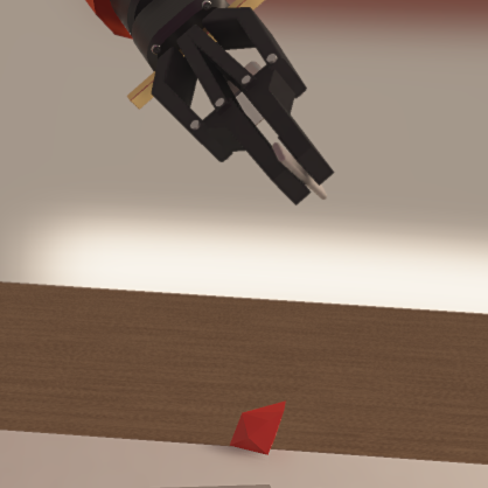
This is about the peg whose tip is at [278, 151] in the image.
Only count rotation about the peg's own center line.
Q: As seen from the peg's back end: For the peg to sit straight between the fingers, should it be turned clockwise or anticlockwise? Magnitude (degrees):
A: 12 degrees clockwise
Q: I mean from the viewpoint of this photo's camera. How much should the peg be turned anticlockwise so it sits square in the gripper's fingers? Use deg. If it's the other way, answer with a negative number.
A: +12
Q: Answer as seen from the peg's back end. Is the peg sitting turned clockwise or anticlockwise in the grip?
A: Anticlockwise
